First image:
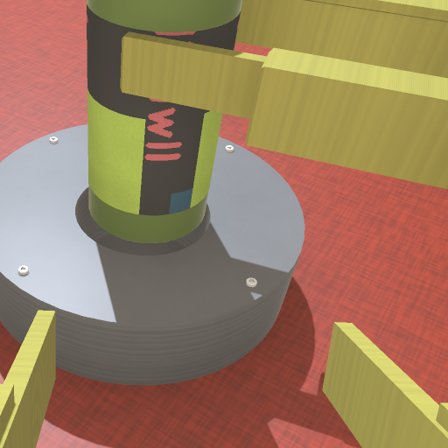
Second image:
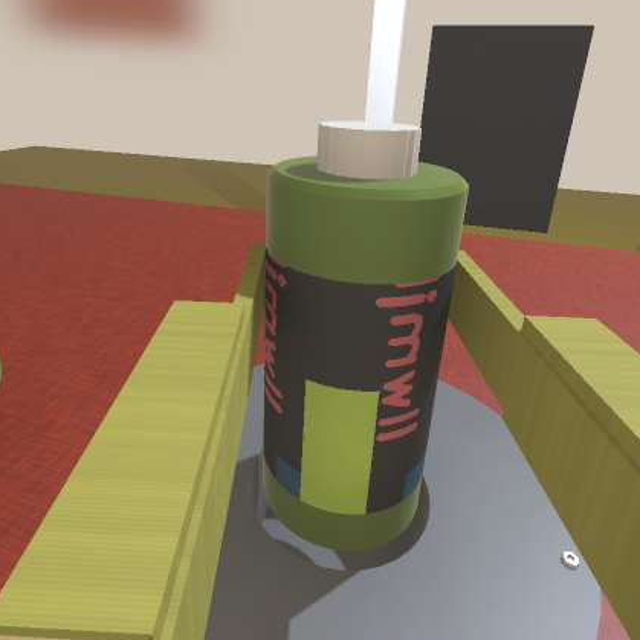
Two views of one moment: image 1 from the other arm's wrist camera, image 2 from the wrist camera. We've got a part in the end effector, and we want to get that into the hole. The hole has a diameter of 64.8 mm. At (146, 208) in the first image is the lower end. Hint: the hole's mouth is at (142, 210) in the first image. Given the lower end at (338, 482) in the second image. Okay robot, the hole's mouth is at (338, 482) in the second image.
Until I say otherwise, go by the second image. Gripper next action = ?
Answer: It's lined up and straight, so guide it straight in.
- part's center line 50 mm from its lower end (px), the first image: (154, 109)
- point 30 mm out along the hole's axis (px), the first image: (147, 155)
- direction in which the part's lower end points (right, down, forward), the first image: [-0.02, 0.68, 0.74]
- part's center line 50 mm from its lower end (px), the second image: (349, 363)
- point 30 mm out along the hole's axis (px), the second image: (344, 415)
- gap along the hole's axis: 1.8 mm
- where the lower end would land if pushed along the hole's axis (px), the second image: (338, 486)
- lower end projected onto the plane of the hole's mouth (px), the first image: (146, 211)
